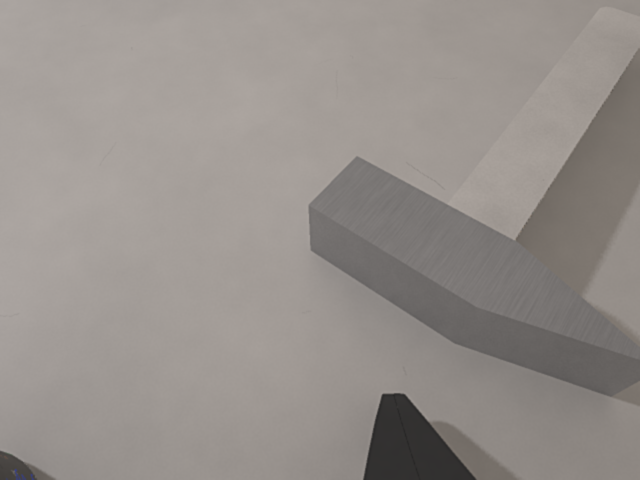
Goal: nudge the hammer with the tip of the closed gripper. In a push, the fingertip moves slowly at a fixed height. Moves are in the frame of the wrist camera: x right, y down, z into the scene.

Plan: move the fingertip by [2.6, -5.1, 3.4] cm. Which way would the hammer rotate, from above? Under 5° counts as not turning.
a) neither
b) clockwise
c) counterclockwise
a

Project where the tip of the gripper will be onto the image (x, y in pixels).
[443, 248]
